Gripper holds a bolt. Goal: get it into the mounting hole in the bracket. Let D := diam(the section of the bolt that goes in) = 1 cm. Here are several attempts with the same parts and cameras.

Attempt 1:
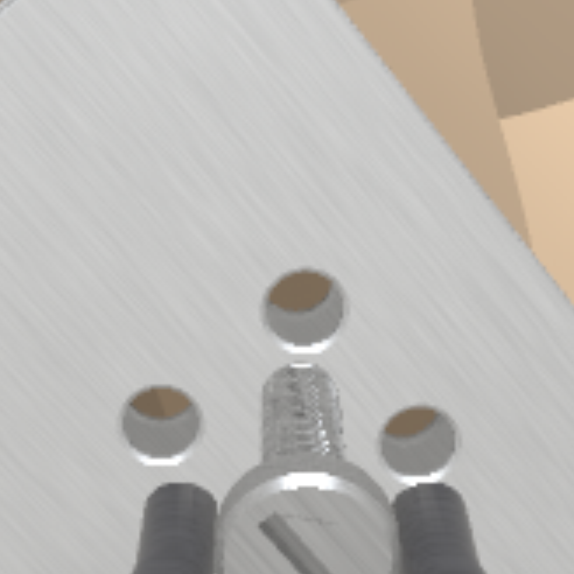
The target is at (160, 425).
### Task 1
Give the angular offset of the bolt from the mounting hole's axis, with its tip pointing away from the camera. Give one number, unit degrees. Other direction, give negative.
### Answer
0

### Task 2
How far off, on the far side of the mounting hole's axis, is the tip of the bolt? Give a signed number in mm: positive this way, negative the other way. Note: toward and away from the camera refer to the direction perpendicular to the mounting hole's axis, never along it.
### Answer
-16.9

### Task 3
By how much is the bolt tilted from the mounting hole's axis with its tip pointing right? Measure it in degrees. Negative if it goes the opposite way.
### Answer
3

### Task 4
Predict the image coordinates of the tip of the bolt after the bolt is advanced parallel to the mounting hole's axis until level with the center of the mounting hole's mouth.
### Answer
(280, 304)

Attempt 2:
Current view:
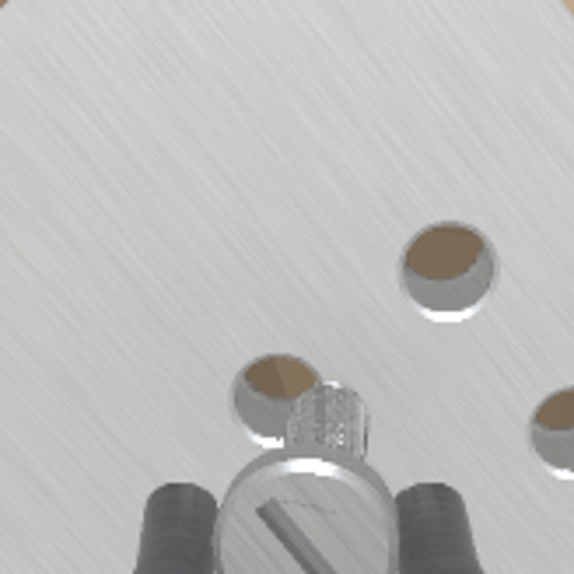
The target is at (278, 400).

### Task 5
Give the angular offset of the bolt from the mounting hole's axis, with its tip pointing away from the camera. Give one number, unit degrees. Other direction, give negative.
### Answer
3

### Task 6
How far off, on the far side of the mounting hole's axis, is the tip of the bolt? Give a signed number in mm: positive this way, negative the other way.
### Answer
-0.2

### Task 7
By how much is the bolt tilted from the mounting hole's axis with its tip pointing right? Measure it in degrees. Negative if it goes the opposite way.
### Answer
3

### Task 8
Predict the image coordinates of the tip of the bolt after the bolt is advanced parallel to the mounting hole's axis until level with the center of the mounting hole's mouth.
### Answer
(330, 401)

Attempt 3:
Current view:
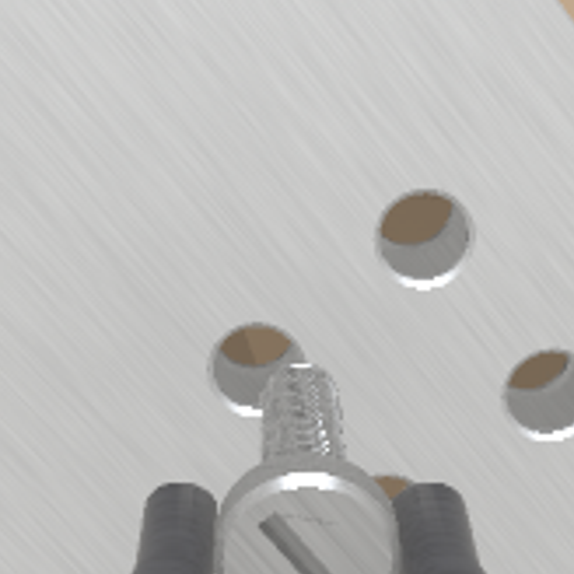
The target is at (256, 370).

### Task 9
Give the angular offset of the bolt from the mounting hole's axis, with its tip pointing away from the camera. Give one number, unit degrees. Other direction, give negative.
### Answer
0

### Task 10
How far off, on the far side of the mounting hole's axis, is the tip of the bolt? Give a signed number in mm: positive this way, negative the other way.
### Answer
0.7

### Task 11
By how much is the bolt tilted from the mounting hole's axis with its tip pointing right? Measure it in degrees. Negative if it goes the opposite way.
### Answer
2

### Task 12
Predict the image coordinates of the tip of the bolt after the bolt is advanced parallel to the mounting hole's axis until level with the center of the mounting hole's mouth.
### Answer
(296, 371)

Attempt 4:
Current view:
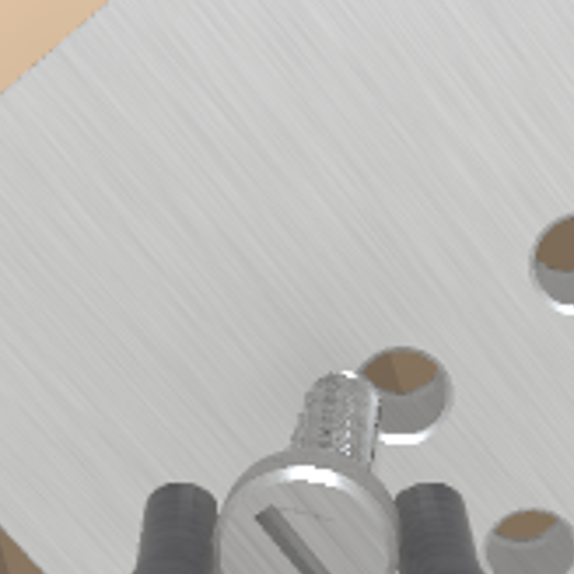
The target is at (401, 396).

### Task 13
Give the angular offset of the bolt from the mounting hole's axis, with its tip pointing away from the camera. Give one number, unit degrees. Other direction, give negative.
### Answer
1

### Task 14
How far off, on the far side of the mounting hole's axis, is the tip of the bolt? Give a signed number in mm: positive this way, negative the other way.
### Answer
1.3

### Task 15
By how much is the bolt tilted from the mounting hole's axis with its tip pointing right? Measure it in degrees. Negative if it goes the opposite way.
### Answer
4

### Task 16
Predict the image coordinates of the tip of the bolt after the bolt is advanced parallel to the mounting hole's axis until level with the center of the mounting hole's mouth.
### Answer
(343, 405)

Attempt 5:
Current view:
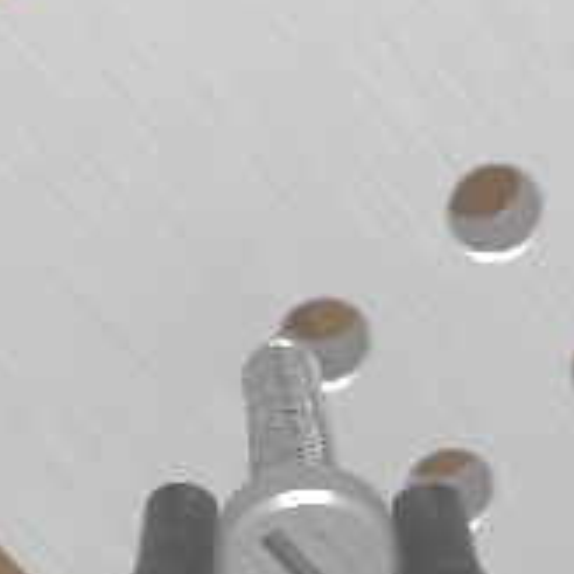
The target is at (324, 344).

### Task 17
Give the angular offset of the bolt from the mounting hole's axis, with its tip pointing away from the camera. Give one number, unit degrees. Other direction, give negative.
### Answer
-4

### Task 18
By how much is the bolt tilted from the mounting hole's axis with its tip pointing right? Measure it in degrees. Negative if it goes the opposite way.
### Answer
-1

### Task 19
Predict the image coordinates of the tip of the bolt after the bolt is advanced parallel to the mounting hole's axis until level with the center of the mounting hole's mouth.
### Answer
(279, 346)

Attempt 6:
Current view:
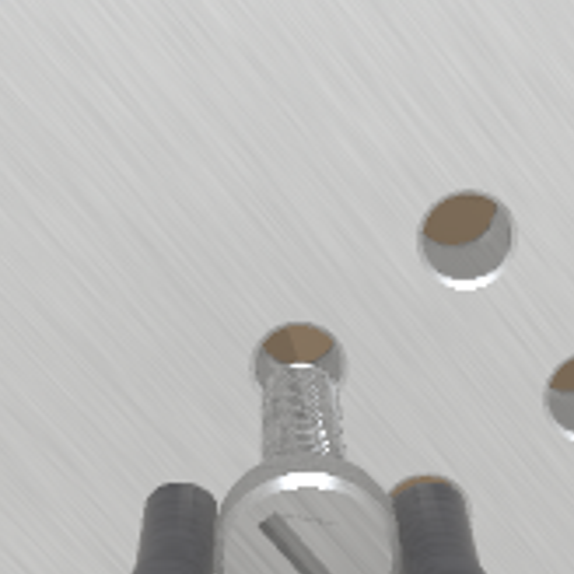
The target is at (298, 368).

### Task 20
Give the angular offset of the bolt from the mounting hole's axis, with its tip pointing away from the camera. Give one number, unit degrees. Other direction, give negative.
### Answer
0

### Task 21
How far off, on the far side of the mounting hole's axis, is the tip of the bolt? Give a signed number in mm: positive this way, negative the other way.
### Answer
0.0

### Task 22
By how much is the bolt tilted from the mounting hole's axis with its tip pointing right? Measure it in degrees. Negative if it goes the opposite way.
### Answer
0

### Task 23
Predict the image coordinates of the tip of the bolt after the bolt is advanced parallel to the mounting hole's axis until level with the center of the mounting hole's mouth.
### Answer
(298, 368)
